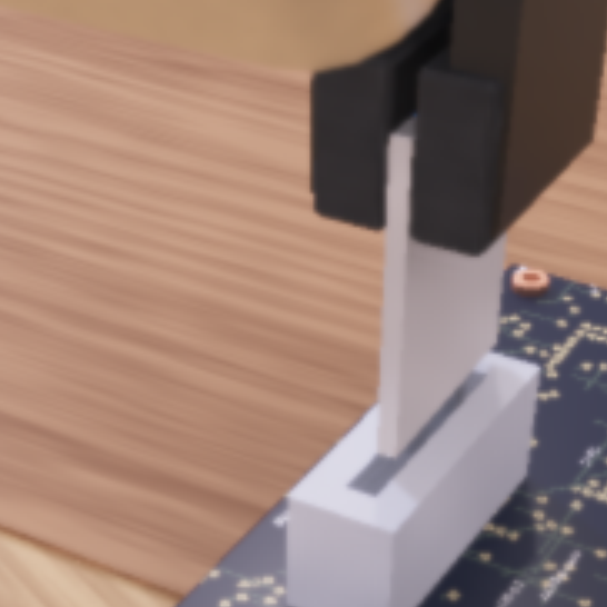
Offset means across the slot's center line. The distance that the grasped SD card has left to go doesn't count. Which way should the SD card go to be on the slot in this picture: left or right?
left

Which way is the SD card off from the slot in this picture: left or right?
right

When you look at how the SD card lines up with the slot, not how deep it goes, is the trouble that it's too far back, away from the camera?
Yes

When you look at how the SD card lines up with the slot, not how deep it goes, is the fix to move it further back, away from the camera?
No
